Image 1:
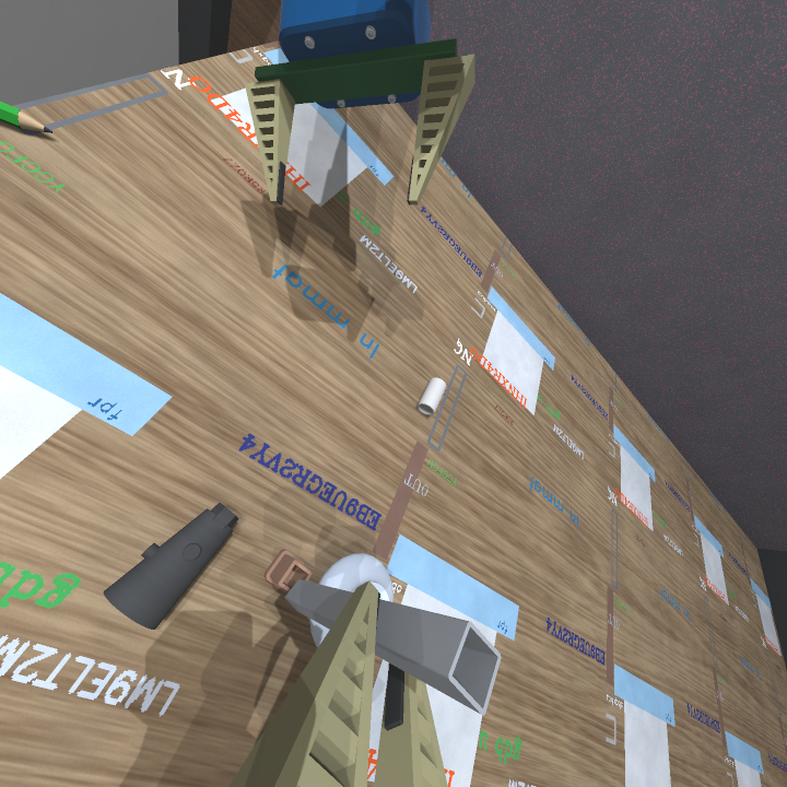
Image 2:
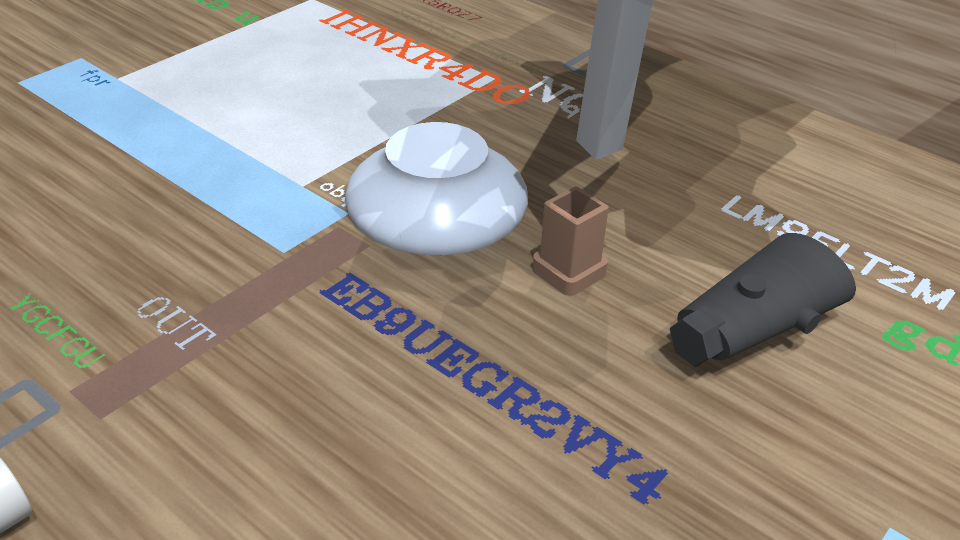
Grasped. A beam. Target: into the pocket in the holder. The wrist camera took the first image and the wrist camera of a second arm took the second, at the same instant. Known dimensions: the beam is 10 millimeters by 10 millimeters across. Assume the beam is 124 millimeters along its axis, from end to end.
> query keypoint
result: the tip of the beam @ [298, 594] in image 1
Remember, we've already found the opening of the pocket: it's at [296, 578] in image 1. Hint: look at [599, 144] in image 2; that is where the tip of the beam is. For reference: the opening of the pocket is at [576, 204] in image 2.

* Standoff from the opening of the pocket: 20.3 mm
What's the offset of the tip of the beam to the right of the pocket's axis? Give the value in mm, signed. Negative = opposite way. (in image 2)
4.6
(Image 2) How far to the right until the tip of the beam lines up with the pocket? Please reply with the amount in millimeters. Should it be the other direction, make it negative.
-4.6
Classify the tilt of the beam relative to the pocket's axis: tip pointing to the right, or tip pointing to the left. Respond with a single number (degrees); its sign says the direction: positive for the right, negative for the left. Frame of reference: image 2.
-2
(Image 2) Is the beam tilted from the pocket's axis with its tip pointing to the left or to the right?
Left
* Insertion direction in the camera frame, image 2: [-0.03, 0.77, 0.64]
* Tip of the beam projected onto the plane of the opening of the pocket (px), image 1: [287, 584]
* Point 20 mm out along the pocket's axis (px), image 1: [307, 587]
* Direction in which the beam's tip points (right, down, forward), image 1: [-0.51, 0.41, 0.76]
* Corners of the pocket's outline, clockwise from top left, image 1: [295, 564], [308, 574], [296, 593], [282, 583]
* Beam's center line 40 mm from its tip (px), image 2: [620, 25]
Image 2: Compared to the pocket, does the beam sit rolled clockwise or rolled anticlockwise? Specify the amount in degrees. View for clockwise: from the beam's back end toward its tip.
Clockwise, 9°
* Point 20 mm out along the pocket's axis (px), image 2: [583, 147]
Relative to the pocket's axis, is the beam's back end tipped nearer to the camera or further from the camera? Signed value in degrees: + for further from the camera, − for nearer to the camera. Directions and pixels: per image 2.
-9
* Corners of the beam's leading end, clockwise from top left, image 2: [575, 139], [603, 128], [624, 148], [596, 160]
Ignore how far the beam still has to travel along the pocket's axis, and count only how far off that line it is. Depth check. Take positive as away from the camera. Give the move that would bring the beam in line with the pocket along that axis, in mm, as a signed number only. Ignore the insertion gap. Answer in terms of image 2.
-2.1
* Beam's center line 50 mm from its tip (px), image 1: [334, 609]
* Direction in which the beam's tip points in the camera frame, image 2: [-0.04, 0.66, 0.75]
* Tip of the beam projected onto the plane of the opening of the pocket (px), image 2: [592, 201]
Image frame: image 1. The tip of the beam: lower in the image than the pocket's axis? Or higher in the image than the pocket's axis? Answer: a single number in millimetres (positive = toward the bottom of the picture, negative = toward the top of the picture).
2.5
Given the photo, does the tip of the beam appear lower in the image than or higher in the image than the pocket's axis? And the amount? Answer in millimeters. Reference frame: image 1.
Lower, 2.5 mm
